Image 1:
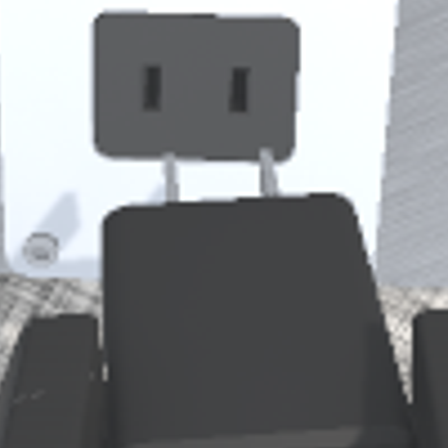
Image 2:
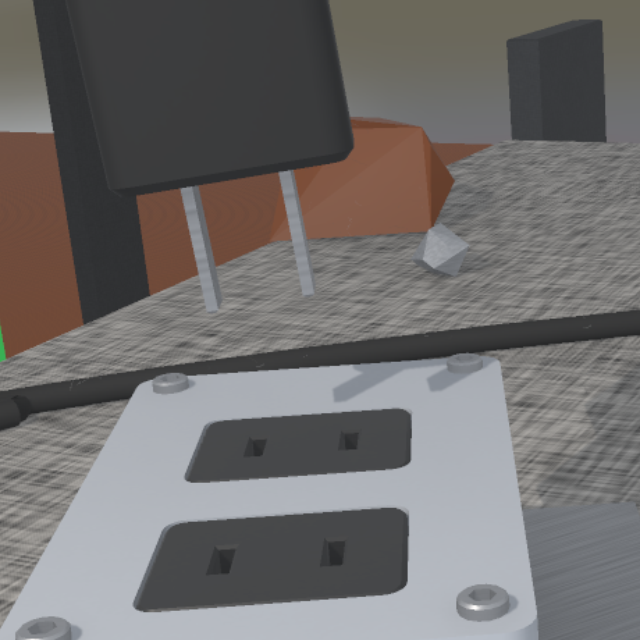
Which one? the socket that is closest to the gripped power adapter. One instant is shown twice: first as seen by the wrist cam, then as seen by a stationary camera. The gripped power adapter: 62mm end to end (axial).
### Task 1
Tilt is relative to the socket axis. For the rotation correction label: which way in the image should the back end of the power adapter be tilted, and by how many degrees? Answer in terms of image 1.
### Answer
Left, 6°
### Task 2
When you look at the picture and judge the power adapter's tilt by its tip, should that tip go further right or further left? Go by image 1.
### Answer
The tip should go further right.
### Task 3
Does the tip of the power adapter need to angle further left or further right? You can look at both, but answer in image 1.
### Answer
Further right
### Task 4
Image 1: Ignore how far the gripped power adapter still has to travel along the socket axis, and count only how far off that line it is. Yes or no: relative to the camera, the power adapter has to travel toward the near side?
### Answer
Yes
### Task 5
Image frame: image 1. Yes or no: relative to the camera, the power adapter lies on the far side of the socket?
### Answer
Yes
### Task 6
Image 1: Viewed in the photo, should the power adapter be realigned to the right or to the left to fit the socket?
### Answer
Left
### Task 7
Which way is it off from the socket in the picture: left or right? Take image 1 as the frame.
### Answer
Right
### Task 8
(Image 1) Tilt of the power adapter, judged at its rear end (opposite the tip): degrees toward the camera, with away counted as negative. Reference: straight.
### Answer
-3°
